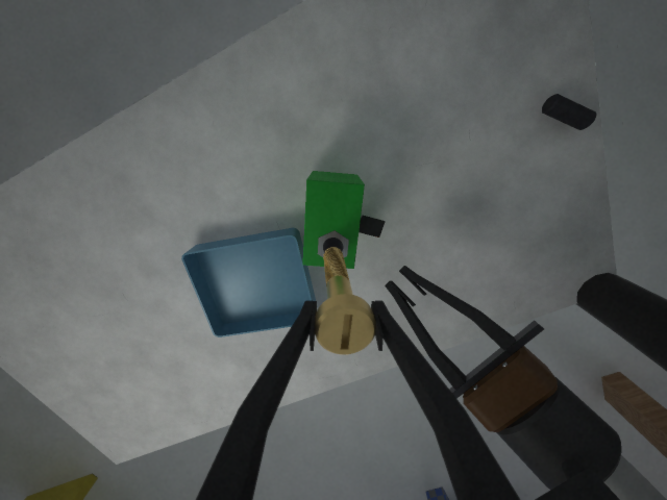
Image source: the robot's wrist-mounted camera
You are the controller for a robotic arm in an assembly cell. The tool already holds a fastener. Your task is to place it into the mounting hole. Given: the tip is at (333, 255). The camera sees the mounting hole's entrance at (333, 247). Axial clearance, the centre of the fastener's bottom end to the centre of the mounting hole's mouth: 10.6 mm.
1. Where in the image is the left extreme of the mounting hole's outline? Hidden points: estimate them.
(322, 247)
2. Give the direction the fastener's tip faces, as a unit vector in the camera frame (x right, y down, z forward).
[-0.07, -0.37, 0.93]
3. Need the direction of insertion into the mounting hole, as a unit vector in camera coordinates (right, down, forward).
[0.00, -0.37, 0.93]
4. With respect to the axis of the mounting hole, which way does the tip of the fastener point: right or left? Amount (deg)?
left, 3.9°
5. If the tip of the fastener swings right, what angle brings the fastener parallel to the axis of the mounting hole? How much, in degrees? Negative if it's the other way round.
3.9
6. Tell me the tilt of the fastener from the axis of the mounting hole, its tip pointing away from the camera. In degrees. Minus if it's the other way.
0.1
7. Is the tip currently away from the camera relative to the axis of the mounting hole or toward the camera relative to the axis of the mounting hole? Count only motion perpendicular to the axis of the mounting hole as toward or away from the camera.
away
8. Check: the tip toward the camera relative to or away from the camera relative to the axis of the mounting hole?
away
